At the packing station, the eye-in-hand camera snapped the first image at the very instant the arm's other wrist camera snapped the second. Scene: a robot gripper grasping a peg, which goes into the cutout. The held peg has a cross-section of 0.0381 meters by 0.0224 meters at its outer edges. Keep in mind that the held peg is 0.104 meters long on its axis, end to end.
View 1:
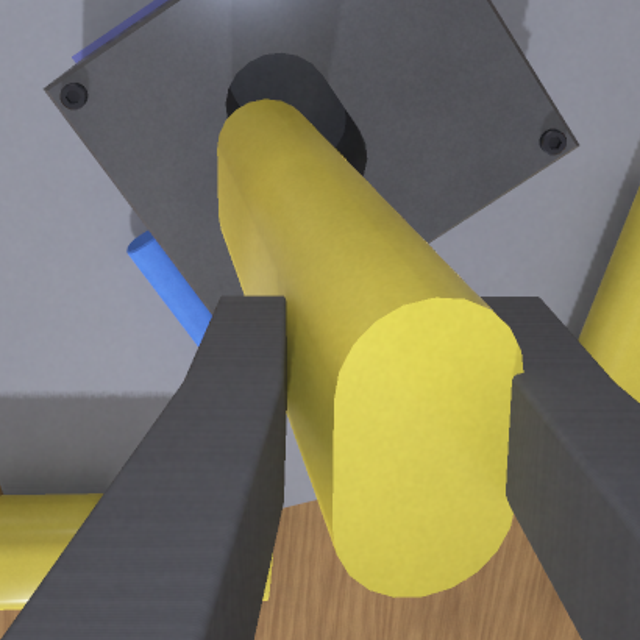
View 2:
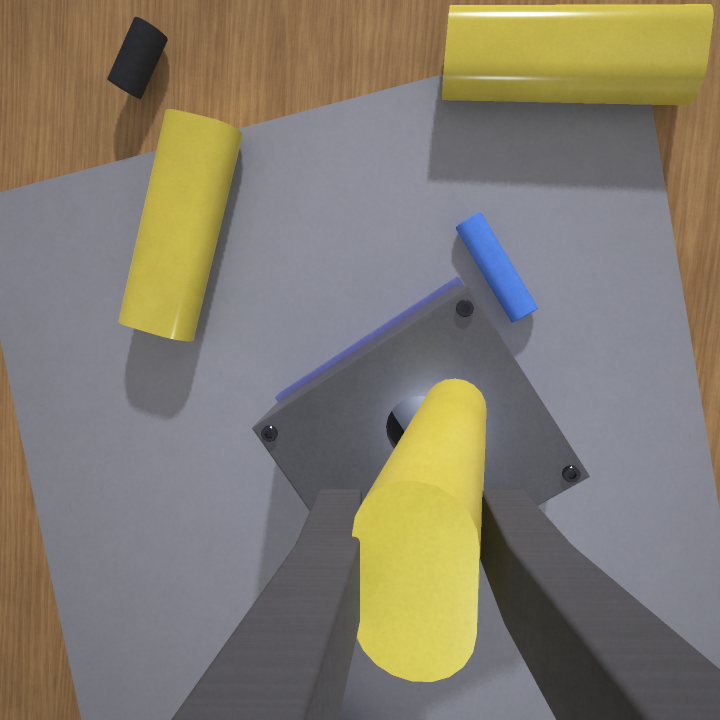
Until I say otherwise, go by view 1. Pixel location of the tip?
(265, 179)
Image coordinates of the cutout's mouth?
(297, 131)
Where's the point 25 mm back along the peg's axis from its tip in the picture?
(287, 216)
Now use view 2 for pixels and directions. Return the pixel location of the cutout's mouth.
(430, 445)
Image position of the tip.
(454, 430)
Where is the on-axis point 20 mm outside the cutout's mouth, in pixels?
(432, 463)
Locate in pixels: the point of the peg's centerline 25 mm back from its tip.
(448, 450)
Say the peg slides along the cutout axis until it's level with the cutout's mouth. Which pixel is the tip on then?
(452, 423)
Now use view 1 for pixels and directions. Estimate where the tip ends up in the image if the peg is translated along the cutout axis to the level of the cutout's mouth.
(264, 168)
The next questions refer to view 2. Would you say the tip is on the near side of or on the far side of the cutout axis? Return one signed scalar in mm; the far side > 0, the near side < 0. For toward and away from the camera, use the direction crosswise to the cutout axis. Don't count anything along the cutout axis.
-7.1
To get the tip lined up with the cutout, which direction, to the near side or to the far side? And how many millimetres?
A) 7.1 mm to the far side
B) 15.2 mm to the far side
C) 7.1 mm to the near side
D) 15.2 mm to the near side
A
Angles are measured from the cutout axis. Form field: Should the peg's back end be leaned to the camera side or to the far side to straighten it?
The back end should be leaned 3° to the far side.
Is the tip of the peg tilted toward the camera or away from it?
away
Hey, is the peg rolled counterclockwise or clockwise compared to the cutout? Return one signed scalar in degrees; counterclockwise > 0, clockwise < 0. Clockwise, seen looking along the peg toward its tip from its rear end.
-34
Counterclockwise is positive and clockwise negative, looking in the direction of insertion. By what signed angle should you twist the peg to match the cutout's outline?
+34°
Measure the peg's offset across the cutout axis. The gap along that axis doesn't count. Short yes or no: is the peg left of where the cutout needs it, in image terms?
No
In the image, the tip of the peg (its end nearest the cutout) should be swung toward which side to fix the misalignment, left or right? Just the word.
left
